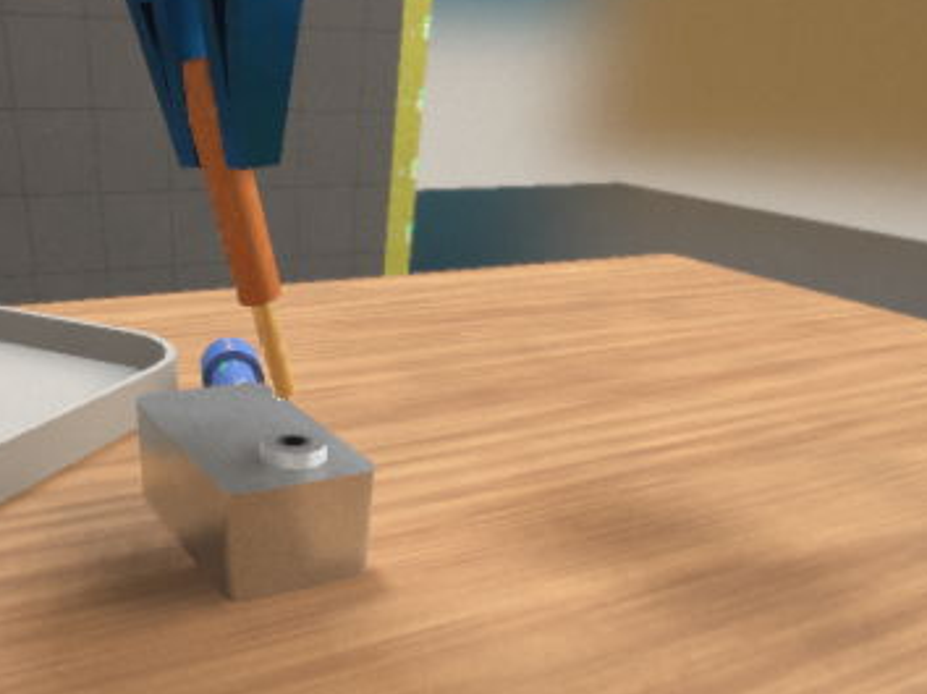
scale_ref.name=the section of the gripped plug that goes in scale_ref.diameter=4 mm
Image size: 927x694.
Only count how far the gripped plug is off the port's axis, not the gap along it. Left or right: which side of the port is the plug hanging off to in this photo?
left
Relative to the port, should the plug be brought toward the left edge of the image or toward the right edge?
It should be brought toward the right edge.
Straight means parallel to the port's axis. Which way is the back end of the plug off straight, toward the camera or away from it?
Toward the camera, by 8°.
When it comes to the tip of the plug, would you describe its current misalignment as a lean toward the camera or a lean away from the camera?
Away
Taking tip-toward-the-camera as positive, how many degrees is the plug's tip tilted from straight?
-8 degrees
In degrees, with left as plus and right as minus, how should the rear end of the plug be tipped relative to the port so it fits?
-14°
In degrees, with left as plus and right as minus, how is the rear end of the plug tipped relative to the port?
+14°
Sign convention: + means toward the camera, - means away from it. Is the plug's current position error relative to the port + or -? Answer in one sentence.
The error is +.
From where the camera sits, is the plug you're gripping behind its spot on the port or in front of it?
In front
